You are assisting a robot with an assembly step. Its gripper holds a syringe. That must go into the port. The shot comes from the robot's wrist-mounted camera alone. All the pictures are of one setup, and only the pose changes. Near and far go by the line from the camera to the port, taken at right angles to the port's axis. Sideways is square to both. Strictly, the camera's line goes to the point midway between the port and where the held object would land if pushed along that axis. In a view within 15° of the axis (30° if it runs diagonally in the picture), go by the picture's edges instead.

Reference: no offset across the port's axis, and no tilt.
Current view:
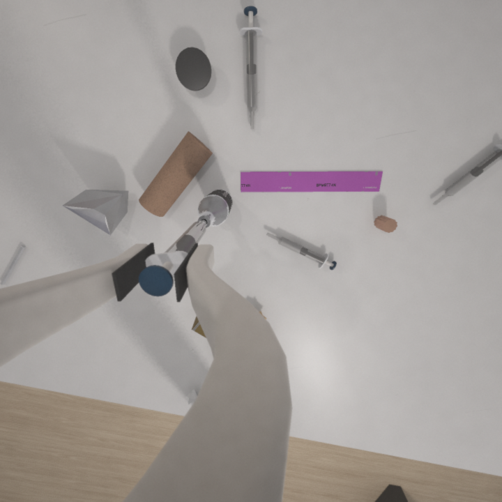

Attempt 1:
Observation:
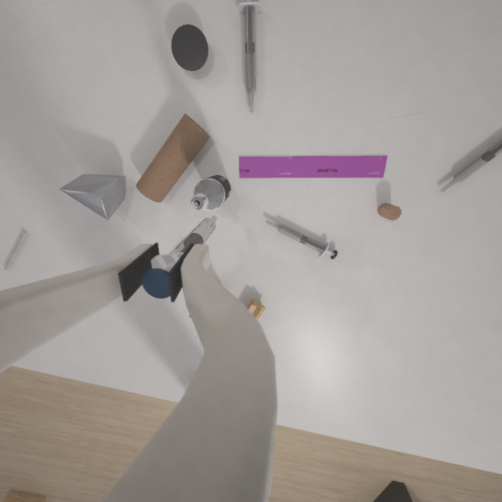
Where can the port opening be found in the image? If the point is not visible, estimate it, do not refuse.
(196, 203)

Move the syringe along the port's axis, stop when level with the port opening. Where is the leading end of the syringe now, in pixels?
(215, 217)

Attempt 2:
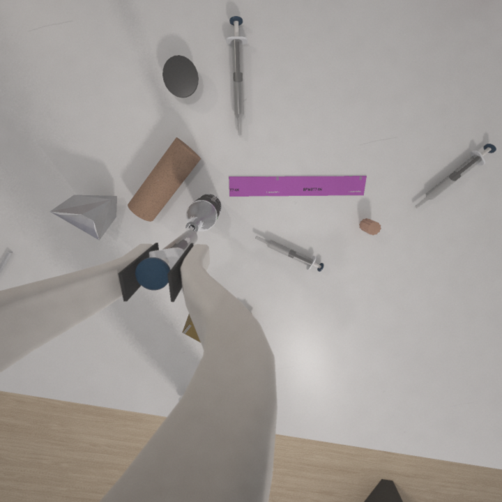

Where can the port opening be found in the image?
(191, 227)

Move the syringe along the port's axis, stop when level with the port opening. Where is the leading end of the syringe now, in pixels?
(195, 231)

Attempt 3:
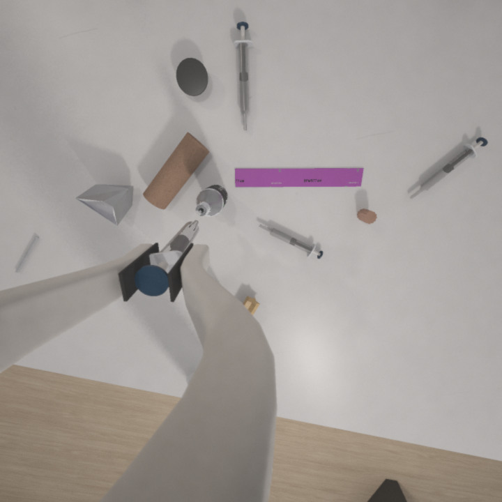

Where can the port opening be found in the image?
(201, 210)

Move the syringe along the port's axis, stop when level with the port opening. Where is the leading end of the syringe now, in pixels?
(204, 214)

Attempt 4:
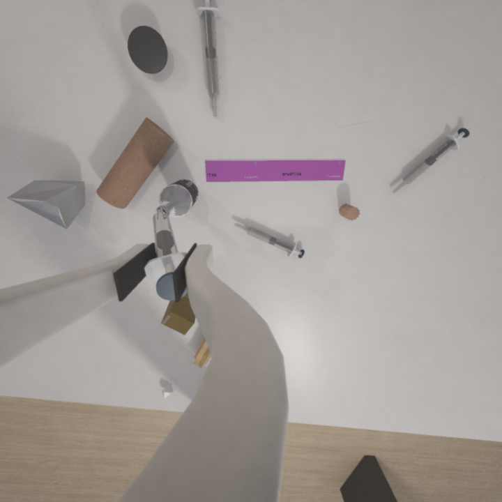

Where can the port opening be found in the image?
(162, 212)

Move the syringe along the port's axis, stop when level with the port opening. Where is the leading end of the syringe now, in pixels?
(160, 209)

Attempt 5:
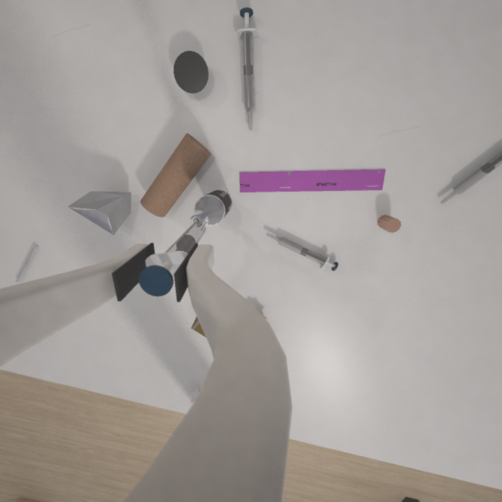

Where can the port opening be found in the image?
(196, 221)

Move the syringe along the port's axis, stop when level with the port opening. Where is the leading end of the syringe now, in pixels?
(204, 221)

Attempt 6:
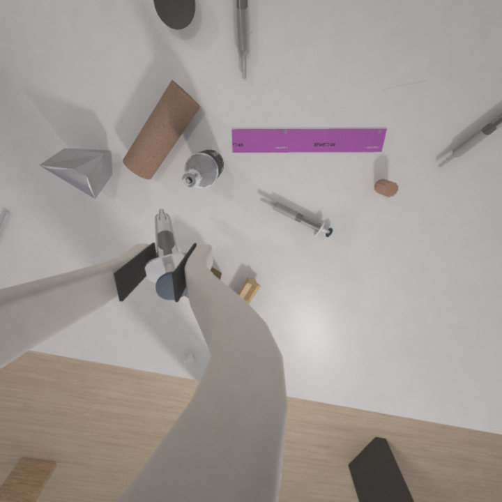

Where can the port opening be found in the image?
(188, 180)

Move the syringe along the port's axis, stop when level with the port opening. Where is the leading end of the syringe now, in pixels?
(164, 208)

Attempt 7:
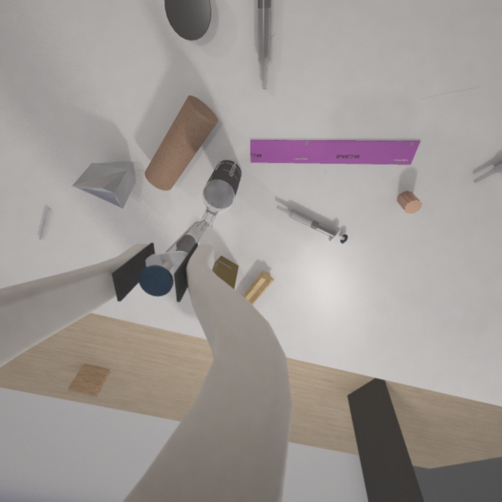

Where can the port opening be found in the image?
(206, 224)

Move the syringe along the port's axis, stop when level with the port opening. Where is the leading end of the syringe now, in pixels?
(204, 221)
